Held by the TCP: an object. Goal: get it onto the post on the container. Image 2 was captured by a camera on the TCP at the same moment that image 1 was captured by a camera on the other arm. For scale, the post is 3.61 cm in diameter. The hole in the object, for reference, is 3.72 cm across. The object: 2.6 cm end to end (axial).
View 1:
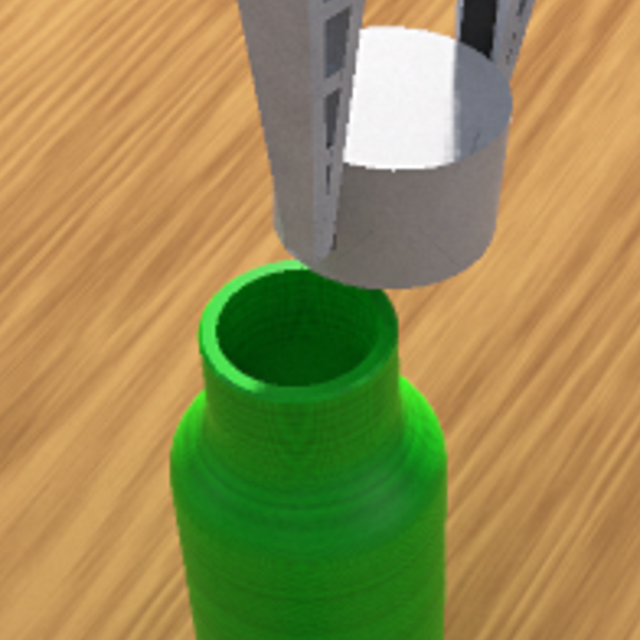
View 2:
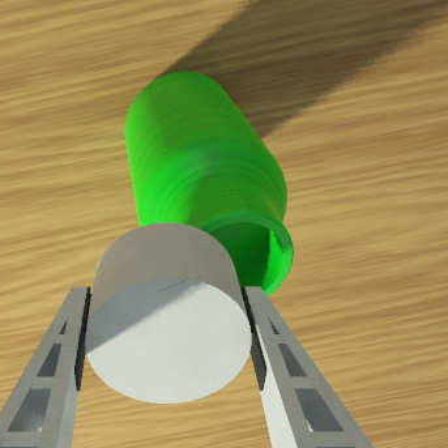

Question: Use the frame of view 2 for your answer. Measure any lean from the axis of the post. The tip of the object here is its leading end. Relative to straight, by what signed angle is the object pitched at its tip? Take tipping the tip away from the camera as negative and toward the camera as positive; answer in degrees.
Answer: -3°
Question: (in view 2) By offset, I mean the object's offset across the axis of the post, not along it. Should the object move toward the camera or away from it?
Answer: away
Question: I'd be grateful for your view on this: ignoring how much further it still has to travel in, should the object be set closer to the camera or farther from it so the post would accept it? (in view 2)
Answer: farther
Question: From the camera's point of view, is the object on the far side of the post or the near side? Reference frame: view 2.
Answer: The near side
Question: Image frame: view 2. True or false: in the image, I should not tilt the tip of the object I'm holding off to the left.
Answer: False
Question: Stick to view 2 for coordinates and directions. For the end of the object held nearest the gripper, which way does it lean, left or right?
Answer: left
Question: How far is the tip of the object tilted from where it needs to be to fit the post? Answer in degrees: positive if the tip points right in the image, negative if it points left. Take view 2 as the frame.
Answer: +4°
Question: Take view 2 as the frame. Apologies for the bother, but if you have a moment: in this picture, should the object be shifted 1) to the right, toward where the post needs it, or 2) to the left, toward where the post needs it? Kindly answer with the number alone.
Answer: 1
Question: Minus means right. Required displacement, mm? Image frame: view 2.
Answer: -21.5 mm
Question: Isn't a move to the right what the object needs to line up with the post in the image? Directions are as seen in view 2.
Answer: Yes
